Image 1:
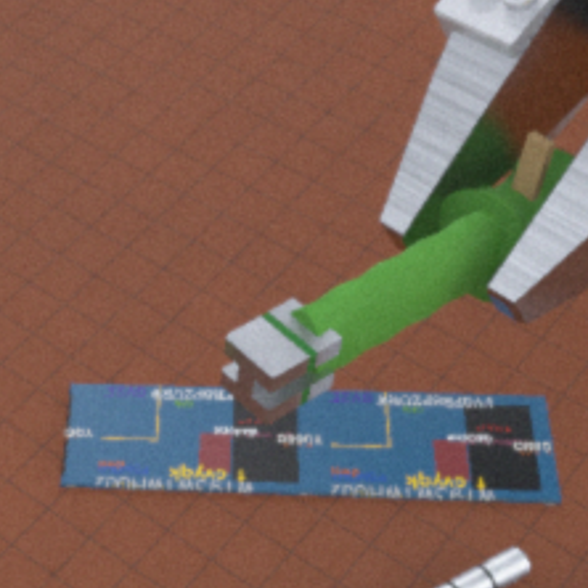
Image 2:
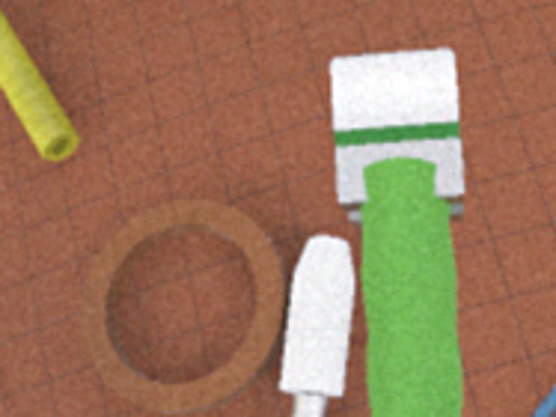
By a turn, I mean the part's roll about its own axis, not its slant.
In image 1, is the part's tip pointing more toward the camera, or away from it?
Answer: Toward
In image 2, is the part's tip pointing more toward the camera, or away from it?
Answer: Away
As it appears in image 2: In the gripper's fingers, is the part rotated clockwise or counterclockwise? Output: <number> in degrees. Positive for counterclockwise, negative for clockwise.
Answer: 5.4
